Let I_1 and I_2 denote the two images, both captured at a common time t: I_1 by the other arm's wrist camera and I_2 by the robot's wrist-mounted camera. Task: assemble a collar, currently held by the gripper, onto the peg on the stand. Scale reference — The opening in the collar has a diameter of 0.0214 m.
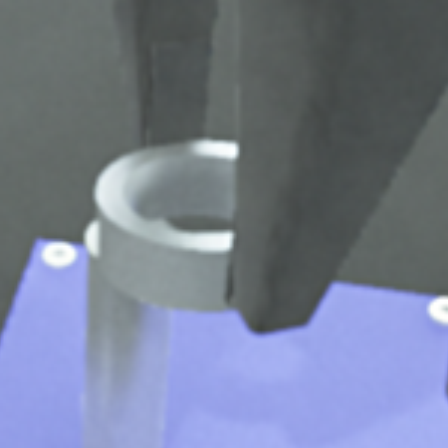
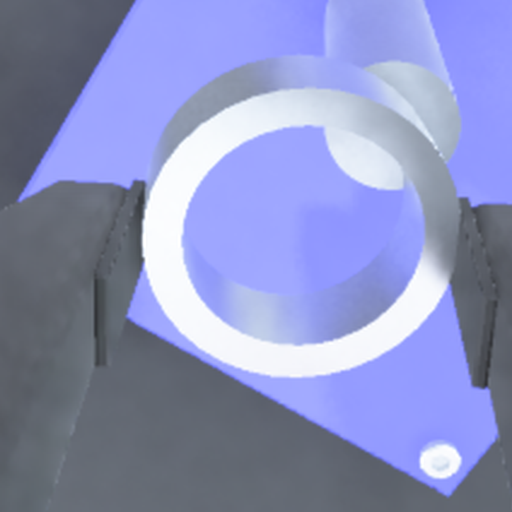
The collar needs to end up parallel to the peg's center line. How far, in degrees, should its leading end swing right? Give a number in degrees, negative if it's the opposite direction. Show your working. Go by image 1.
Leading end at x=200, y=255
10 mm back along its center line: x=203, y=191
If it were straight, that would be at x=206, y=196
The difference has a component of 2.4 px left
At about 7.72 px/mm, that's 2.4 / 7.72 = 0.3 mm
Its back end leans asin(0.3 / 10) = 2° that way, so its leading end points right
Final answer: -2

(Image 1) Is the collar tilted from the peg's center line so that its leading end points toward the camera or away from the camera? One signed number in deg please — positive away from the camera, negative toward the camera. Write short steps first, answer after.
Leading end at x=200, y=255
10 mm back along its center line: x=203, y=191
If it were straight, that would be at x=206, y=196
The difference has a component of 5.6 px away from the camera
At about 4.6 px/mm, that's 5.6 / 4.6 = 1.2 mm
Its back end leans asin(1.2 / 10) = 7° that way, so its leading end points toward the camera
Final answer: -7

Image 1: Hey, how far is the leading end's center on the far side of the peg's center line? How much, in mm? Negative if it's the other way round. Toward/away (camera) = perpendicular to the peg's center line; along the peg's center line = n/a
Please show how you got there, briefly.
Image 1: leading end at x=200, y=255, peg at x=132, y=239
Image 2: leading end at x=292, y=195, peg at x=392, y=126
Let g be the gap along the axis, d the offset away from image 1's camera, and s the offset to the right in image 1
s ≈ 9.5 mm
In image 1 it looks -1.7 mm out along the axis: 0.78 g + 0.63 d - 0.02 s = -1.7
In image 2 it looks -10.3 mm across the axis (right is positive): 0.81 d - 0.58 s = -10.3
Solving: g = 2.8 mm, d = -5.9 mm
Final answer: -5.9

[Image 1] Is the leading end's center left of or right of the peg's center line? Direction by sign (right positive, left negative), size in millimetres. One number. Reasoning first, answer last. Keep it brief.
Leading end at x=200, y=255, peg at x=132, y=239
Gap along the axis ≈ 2.8 mm
Pushed straight on, it lands at x=198, y=271
Its miss has a component of 68.6 px right
Scale that way ≈ 7.26 px/mm
Offset = 68.6 / 7.26 = 9.4 mm
Final answer: +9.4
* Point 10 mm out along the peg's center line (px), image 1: x=135, y=182
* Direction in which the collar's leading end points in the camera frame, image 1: [0.03, 0.84, 0.55]
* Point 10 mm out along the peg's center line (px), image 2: x=398, y=163
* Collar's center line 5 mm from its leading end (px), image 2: x=298, y=216
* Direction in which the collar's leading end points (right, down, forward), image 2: [-0.09, -0.38, 0.92]
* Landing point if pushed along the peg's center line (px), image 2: x=293, y=184

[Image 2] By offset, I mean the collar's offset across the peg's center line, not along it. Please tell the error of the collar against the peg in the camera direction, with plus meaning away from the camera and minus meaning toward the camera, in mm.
+5.5 mm

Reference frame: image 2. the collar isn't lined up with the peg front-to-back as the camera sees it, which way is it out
back, away from the camera

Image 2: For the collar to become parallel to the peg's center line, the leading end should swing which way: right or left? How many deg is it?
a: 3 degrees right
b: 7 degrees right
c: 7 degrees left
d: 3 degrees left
b

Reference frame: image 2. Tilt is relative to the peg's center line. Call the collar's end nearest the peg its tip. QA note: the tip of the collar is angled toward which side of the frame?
Left
